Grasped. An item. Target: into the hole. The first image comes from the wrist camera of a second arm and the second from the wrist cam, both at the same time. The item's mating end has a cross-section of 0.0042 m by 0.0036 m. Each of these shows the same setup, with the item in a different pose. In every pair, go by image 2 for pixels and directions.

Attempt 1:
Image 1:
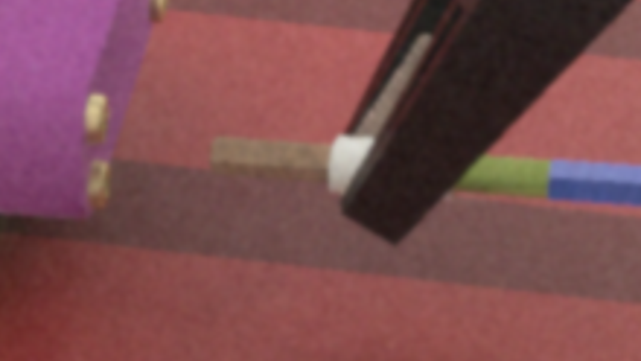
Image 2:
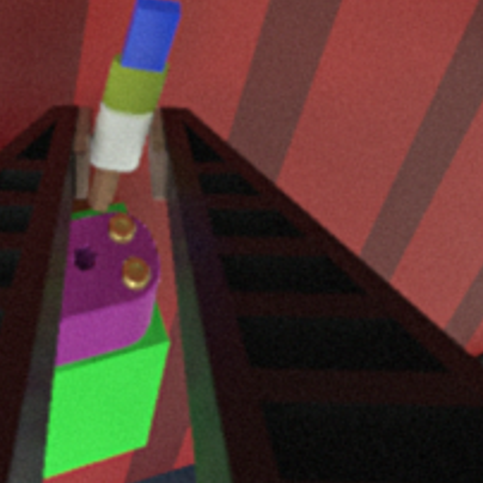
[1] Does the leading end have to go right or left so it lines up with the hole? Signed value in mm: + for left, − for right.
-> 1.4
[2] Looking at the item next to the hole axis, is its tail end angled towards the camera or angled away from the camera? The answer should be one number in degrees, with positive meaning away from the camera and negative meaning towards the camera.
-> -2
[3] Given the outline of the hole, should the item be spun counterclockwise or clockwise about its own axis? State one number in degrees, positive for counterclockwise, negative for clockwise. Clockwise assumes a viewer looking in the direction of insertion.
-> 17
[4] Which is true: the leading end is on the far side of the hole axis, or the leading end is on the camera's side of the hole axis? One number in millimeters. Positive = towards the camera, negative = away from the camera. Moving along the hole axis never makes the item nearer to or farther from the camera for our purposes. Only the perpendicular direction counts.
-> -2.9
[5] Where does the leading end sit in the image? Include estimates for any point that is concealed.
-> x=99, y=201
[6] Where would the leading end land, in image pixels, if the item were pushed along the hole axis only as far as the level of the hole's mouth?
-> x=94, y=243

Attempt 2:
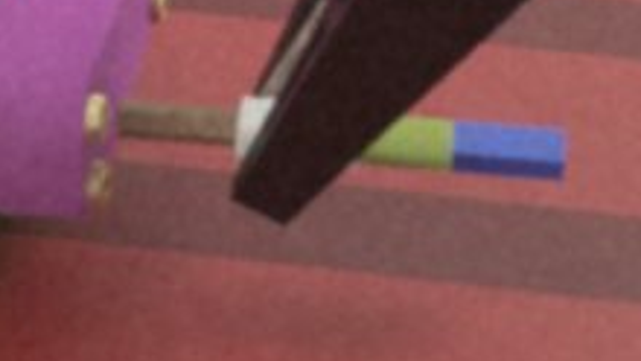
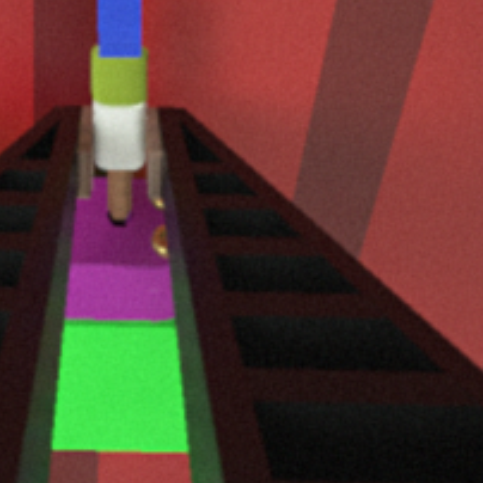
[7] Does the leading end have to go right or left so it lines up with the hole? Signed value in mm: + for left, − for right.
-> 0.0
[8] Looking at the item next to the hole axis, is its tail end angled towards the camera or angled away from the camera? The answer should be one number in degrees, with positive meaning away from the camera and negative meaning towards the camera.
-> 0
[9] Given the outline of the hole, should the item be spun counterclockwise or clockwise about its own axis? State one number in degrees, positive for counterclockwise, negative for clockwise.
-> 0
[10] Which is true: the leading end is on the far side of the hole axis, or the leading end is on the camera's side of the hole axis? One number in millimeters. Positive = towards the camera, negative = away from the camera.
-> 0.0
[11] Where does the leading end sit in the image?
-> x=119, y=209
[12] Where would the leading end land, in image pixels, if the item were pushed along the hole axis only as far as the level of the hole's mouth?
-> x=119, y=214

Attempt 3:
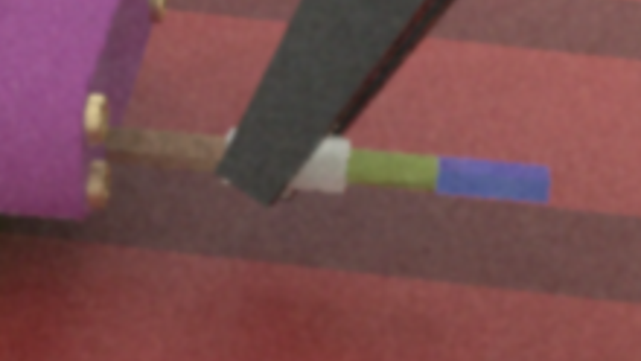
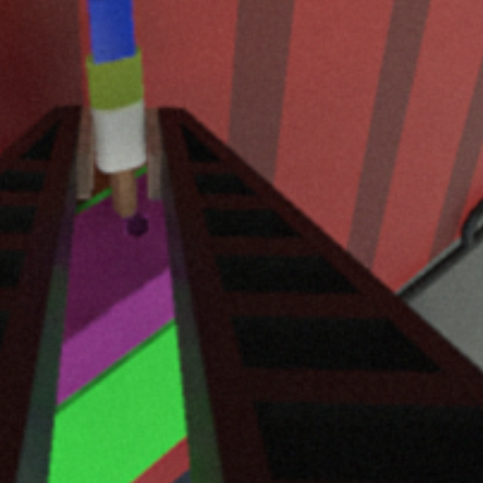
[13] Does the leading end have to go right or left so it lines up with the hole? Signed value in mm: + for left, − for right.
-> -1.7
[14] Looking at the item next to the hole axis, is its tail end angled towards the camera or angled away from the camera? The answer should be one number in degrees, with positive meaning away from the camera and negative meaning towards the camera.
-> 0
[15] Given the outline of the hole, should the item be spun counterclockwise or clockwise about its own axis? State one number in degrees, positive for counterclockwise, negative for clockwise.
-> 20
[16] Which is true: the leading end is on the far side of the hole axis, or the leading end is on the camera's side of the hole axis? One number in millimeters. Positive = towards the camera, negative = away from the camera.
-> -3.1
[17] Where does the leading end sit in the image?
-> x=125, y=207
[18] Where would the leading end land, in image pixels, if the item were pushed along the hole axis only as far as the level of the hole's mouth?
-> x=125, y=207

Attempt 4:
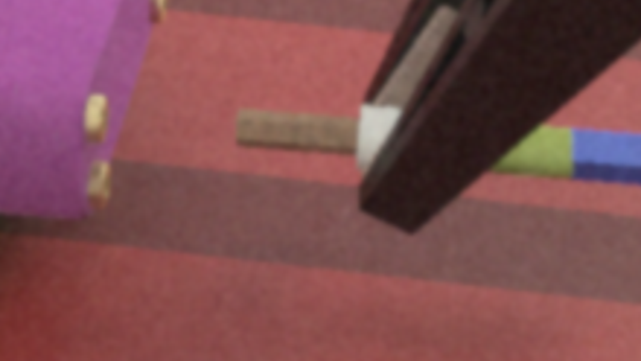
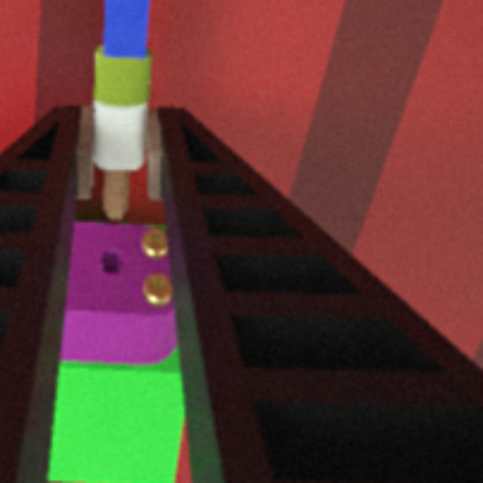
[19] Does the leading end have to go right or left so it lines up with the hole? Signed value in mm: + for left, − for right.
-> -0.1
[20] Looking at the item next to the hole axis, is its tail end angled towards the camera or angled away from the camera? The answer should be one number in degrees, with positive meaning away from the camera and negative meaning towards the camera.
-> 0
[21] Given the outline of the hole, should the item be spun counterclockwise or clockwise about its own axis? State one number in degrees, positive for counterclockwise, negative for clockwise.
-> 0
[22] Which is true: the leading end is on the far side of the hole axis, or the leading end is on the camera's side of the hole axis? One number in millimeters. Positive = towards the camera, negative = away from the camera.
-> 0.0
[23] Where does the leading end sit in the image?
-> x=115, y=209
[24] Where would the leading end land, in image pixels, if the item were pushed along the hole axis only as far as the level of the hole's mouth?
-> x=112, y=261

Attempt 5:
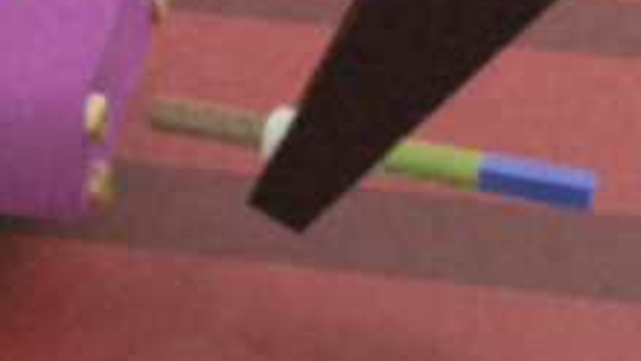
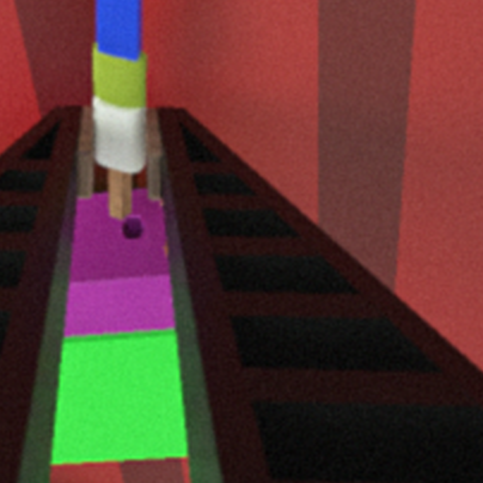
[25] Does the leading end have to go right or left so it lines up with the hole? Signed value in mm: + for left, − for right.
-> -1.5
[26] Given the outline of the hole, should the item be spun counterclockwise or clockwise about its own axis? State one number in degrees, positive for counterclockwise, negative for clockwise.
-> 18
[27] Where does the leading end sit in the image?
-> x=119, y=209
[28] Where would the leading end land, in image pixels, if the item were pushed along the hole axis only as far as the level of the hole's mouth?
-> x=124, y=228
